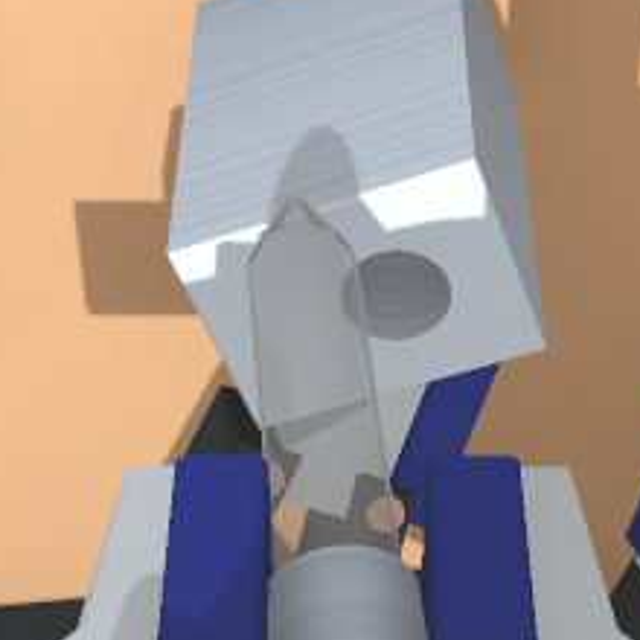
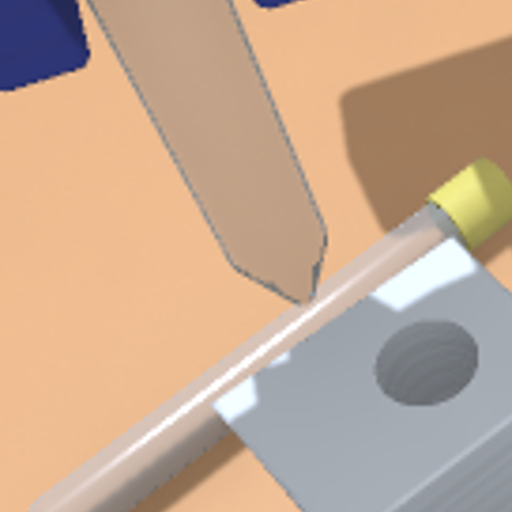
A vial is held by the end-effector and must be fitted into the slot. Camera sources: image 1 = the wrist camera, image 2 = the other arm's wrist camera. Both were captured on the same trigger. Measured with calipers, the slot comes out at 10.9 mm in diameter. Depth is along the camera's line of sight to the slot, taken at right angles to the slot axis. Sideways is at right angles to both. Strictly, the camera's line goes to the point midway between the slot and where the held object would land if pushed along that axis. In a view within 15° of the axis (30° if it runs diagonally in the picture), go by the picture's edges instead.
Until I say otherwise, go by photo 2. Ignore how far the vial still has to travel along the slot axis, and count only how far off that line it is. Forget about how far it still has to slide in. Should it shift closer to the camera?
Yes

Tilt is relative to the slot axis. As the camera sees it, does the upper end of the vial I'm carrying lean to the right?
Yes

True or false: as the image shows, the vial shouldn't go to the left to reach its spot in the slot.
True

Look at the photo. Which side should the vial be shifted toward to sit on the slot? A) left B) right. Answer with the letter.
B

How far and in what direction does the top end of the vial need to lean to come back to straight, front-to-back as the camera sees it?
5° away from the camera

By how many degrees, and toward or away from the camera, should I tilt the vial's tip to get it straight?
5 degrees, toward the camera.
